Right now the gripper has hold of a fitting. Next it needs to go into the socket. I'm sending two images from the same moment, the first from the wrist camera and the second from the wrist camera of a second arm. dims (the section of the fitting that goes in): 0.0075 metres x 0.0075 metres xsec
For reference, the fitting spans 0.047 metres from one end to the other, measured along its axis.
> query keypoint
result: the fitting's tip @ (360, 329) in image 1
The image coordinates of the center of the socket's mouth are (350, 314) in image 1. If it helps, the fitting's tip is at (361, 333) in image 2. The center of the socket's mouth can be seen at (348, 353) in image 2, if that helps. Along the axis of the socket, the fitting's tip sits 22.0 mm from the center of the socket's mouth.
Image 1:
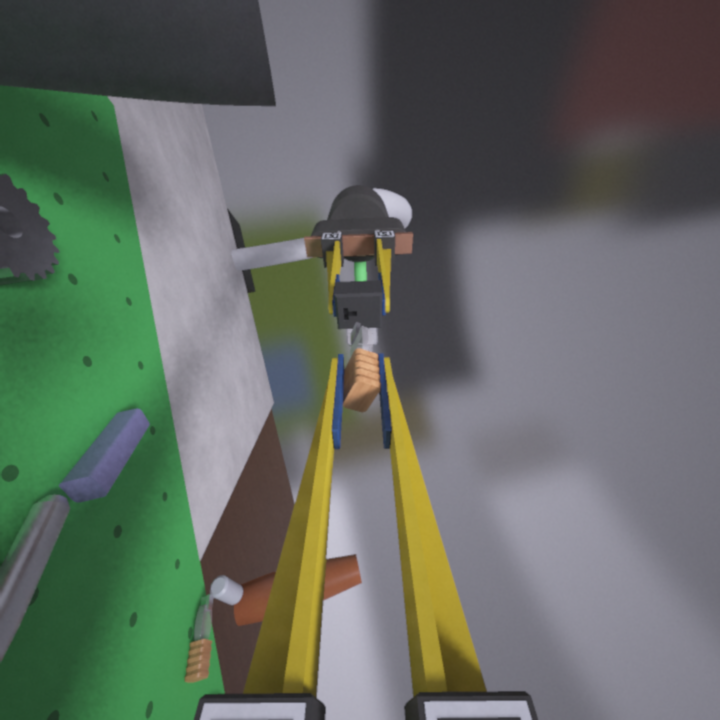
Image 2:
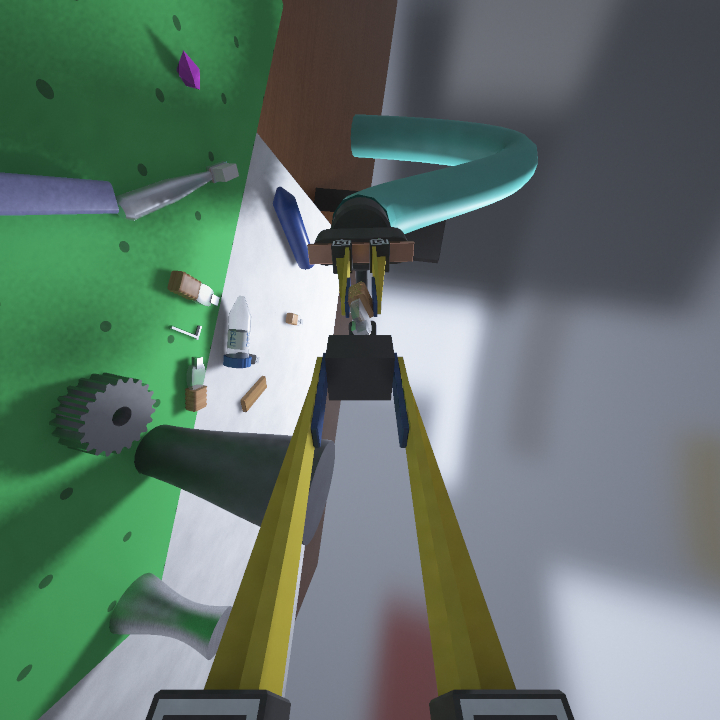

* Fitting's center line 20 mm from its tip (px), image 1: (360, 353)
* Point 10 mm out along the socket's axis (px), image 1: (349, 323)
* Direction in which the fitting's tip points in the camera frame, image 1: [-0.01, -0.63, 0.77]
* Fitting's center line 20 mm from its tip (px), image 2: (361, 314)
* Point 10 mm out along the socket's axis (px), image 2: (349, 341)
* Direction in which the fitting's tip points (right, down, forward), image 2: [0.00, 0.62, -0.79]
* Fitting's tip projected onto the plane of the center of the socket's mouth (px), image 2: (361, 359)
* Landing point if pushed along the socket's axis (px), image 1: (359, 308)
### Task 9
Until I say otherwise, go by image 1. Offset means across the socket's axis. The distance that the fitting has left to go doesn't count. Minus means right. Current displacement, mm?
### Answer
-6 mm
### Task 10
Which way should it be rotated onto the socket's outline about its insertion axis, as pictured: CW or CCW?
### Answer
CCW
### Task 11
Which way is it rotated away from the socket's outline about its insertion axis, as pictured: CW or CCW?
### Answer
CW
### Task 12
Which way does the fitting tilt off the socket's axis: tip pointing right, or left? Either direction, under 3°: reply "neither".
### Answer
neither
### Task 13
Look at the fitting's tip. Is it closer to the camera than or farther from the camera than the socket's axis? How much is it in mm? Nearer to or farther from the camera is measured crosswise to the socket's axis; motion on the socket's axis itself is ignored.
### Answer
4 mm closer
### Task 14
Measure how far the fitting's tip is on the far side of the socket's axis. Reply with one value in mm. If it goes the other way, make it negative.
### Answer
-4
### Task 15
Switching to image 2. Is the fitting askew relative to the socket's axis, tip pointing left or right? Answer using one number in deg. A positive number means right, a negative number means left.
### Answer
0.0
